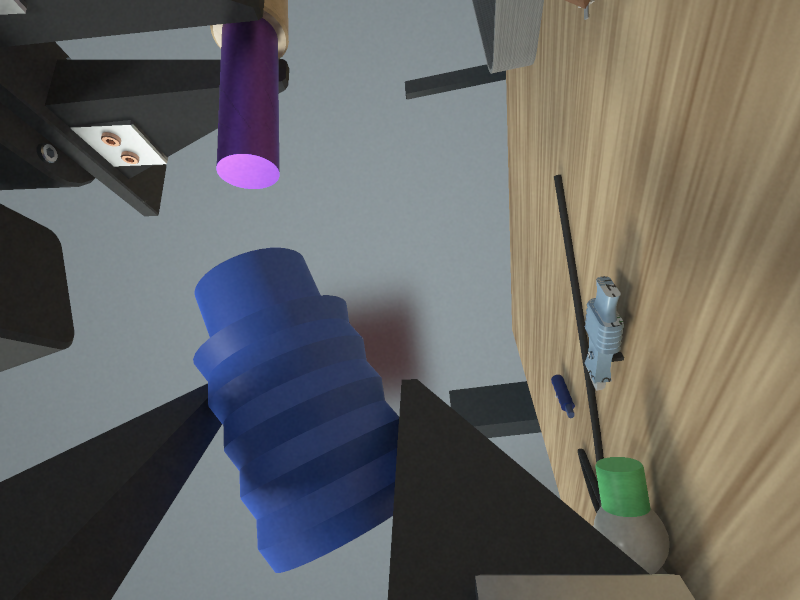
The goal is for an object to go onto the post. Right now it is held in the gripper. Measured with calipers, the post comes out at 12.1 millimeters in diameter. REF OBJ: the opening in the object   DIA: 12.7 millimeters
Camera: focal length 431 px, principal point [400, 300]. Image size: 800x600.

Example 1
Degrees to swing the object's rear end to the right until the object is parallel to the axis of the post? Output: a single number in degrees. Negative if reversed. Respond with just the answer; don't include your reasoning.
-20
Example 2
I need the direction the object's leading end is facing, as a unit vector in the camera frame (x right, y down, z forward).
[-0.44, -0.86, 0.27]
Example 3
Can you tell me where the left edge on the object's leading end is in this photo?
[194, 293]
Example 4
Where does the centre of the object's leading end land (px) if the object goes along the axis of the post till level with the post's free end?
[253, 179]
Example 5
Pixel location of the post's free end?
[248, 172]
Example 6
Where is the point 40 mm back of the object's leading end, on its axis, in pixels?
[334, 478]
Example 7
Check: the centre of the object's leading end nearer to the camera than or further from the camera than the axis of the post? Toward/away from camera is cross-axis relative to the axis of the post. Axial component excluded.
further
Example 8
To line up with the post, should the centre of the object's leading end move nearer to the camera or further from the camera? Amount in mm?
nearer, 2.2 mm
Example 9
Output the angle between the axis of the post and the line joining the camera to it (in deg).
56°
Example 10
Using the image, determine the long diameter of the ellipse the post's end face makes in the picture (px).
63 px
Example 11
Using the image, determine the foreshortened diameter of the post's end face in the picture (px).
34 px
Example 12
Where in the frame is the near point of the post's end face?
[248, 154]
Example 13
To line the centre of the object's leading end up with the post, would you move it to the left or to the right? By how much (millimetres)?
left, 0.9 mm
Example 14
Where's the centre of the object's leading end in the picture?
[252, 278]
